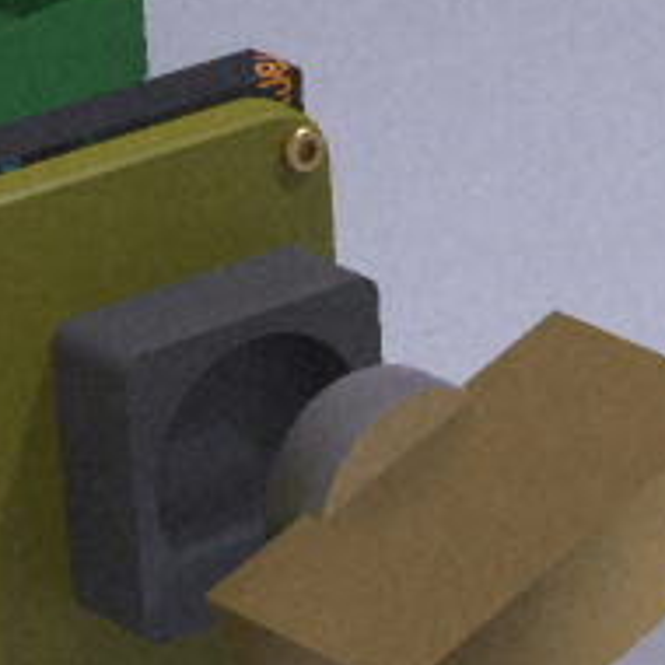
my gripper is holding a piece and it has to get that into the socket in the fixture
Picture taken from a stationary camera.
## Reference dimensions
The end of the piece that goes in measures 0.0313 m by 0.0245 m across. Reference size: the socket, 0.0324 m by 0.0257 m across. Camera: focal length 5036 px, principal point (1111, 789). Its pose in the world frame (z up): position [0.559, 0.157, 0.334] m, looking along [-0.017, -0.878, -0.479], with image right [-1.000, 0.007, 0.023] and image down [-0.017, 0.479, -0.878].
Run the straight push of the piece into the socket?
Not yet. Twist the piece 19.6° clockwise, as seen from its back end. Move the piece 0.0024 m down in the image and 0.0033 m closer to the camera. Then slide it straight in.

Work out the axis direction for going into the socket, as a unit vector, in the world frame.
[0.73, -0.69, 0.00]

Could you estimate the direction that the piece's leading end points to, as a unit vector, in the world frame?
[0.73, -0.68, 0.00]

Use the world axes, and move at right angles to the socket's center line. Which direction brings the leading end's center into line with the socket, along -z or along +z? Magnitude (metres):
0.0000 m

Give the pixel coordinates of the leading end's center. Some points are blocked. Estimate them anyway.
(361, 484)

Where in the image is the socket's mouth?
(263, 460)

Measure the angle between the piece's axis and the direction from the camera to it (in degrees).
44.9°

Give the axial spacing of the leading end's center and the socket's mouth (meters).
0.0135 m

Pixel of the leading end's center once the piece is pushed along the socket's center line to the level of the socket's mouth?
(289, 451)
